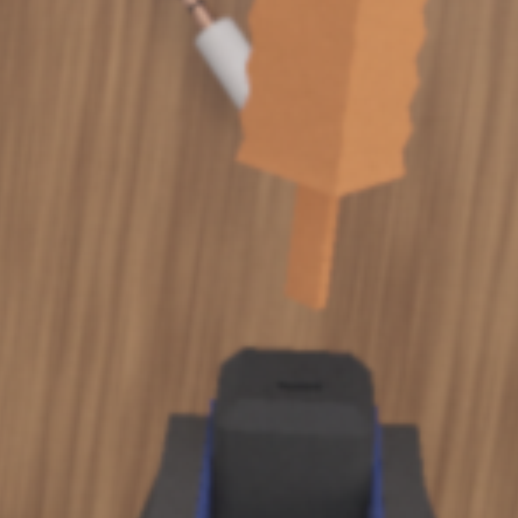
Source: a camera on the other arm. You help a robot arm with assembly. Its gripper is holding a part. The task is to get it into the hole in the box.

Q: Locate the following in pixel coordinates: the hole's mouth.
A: [301, 384]

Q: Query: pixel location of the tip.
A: [304, 301]

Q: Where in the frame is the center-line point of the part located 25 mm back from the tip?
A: [332, 63]

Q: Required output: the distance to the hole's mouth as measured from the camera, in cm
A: 13.8 cm

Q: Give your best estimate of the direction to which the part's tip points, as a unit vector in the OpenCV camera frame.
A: [-0.10, 0.90, 0.42]

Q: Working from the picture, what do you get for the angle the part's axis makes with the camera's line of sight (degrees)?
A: 66°

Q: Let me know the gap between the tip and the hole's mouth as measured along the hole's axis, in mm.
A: 10.4 mm

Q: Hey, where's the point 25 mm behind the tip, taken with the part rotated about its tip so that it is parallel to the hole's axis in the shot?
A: [317, 63]

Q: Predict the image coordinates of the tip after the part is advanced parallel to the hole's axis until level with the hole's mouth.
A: [300, 389]

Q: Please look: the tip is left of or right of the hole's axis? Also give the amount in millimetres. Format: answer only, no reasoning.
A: left, 0.1 mm

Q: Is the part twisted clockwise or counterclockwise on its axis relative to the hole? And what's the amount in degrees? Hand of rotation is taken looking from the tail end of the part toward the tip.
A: Can't tell exactly from this view: somewhere between 53° clockwise and 14° clockwise. A closer look or another angle would help.

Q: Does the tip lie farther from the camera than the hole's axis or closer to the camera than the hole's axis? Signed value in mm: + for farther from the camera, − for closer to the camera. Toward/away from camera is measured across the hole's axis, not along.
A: -1.1

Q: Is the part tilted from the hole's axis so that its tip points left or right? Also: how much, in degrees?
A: left, 3°

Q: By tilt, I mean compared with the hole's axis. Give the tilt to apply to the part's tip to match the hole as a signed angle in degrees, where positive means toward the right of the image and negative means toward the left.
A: +3°

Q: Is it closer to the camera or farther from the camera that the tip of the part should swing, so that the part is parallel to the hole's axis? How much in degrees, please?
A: farther, 1°

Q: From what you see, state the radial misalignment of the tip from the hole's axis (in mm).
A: 1.1 mm
